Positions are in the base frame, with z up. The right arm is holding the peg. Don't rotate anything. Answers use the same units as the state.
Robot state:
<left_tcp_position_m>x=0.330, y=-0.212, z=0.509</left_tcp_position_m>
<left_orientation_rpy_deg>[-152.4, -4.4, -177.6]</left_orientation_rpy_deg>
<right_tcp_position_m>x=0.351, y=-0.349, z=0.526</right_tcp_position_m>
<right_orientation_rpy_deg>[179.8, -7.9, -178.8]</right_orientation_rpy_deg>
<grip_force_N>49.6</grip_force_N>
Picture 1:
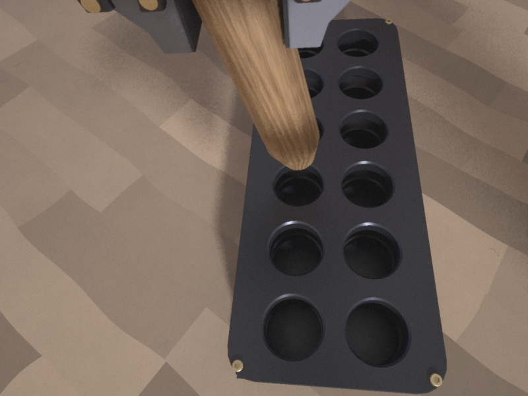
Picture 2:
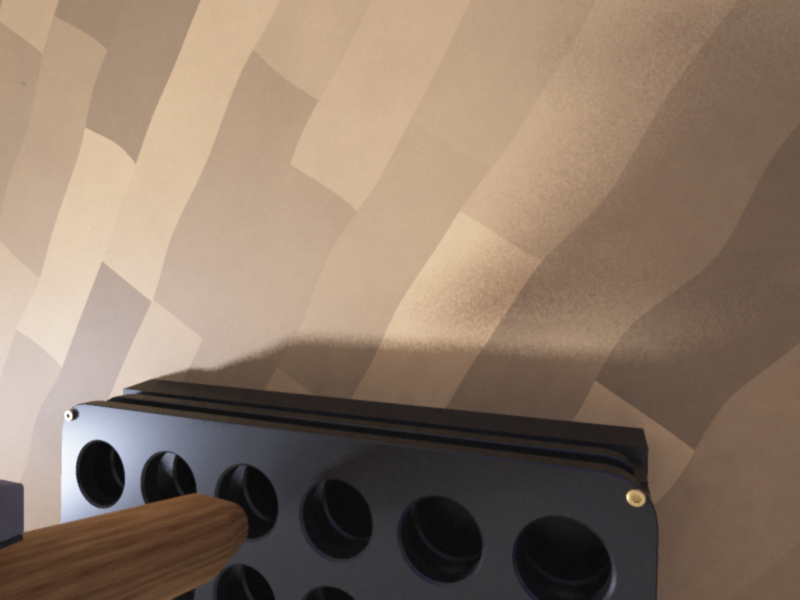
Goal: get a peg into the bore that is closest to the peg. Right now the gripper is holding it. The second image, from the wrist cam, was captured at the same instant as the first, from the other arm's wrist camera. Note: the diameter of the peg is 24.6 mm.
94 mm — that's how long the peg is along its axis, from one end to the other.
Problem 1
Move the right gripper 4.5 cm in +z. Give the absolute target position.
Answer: x=0.351, y=-0.349, z=0.571
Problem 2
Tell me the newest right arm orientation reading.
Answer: [179.8, -7.9, -178.8]
